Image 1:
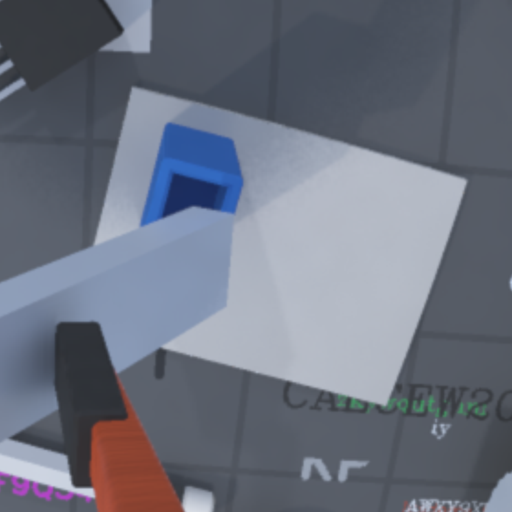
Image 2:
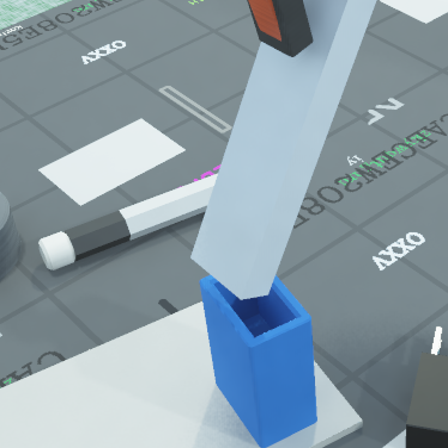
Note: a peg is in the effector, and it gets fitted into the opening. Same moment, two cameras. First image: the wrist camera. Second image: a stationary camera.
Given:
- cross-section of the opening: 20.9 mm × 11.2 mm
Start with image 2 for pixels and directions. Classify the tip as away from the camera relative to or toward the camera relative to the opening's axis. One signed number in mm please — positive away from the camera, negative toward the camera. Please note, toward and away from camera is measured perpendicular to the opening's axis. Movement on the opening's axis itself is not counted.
-0.6
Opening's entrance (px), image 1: (187, 230)
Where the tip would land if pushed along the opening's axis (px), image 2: (232, 302)
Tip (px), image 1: (210, 256)
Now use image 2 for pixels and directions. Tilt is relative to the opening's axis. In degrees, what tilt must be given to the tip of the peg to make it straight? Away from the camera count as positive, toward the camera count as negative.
+15°
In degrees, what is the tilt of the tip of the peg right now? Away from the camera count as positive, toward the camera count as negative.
-15°
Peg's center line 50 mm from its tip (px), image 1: (65, 329)
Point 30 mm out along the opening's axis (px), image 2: (243, 201)
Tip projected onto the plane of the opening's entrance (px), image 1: (209, 243)
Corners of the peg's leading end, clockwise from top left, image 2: (190, 257), (217, 254), (268, 294), (240, 299)
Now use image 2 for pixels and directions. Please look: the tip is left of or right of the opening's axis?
Left
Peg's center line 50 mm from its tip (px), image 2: (298, 75)
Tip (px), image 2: (229, 276)
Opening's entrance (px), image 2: (254, 298)
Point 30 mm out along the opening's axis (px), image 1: (187, 280)
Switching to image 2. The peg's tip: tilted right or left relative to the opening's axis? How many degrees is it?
Left, 23°
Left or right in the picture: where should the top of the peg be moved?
Left
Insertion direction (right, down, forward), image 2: [0.03, 0.74, 0.67]
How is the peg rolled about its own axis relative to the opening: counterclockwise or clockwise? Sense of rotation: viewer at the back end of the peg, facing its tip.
Counterclockwise
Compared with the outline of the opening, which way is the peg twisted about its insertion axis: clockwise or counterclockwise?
It's twisted counterclockwise.
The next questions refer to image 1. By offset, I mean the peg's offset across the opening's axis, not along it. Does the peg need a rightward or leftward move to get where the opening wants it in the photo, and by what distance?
Leftward, 4.3 mm
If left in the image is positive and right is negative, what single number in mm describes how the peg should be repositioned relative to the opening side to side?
+4.3 mm
